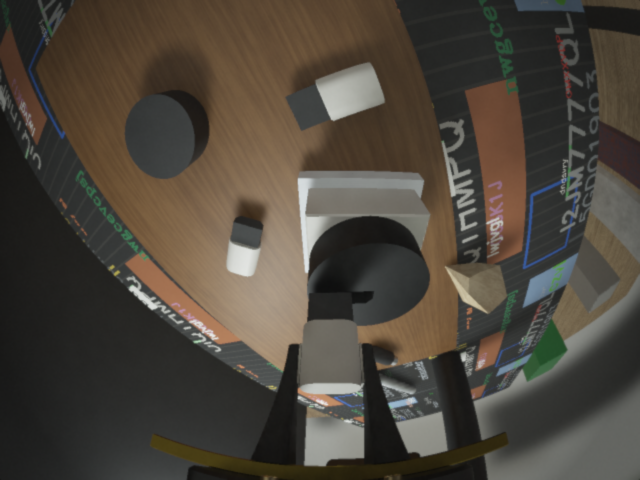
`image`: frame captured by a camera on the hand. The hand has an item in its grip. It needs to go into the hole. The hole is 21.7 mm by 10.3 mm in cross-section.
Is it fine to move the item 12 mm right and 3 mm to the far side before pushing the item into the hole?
Yes. It's already straight, so go ahead.
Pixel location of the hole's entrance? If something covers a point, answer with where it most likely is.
[352, 297]
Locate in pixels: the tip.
[330, 298]
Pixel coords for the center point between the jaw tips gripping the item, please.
[330, 346]
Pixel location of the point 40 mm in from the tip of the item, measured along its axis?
[330, 372]
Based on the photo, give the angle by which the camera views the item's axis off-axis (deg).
51°
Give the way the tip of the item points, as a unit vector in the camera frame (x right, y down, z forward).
[0.02, -0.61, 0.79]
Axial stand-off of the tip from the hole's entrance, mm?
2 mm
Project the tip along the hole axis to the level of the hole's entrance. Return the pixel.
[329, 295]
